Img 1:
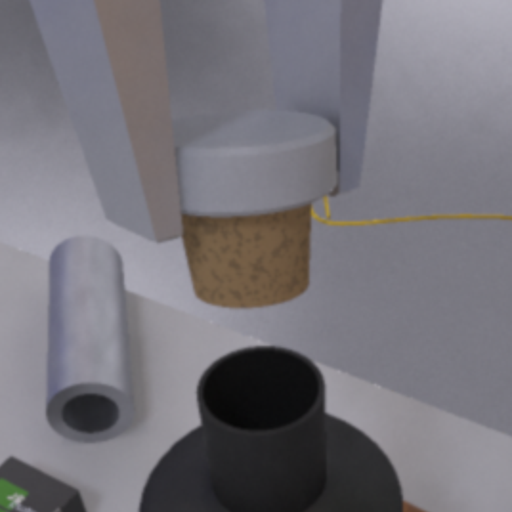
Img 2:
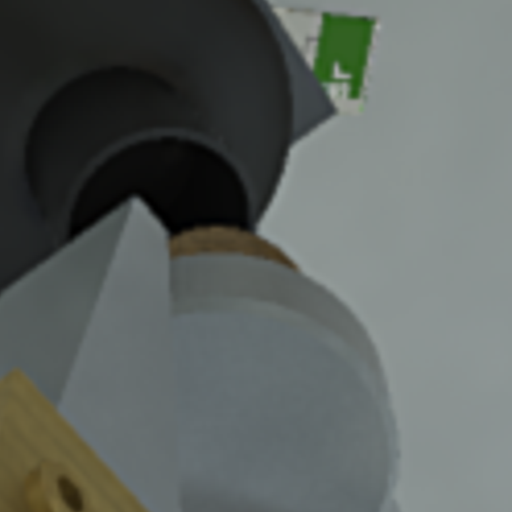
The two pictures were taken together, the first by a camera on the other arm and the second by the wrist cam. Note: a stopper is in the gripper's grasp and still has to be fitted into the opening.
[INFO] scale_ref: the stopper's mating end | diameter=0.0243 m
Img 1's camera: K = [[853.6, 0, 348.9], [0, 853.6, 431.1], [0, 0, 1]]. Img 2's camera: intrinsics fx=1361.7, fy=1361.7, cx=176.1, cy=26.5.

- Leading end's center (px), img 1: [251, 286]
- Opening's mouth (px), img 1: [261, 388]
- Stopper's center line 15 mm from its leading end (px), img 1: [244, 207]
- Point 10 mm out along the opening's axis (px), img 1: [257, 353]
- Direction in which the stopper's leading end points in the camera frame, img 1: [0.03, 0.86, 0.51]
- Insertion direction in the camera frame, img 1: [-0.01, 0.68, 0.73]
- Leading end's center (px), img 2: [218, 315]
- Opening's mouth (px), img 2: [160, 226]
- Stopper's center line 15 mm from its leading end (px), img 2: [218, 385]
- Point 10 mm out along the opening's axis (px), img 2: [180, 256]
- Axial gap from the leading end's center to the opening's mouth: 26.9 mm
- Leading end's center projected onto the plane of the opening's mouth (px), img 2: [159, 225]
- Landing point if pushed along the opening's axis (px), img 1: [261, 387]

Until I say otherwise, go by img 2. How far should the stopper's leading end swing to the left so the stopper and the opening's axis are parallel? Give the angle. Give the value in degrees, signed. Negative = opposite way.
17

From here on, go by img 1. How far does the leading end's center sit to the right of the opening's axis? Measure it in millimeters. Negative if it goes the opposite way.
0.1

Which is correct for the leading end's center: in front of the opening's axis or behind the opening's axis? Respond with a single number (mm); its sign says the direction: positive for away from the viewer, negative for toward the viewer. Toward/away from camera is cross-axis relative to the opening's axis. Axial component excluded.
0.1

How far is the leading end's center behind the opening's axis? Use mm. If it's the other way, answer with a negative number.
0.1
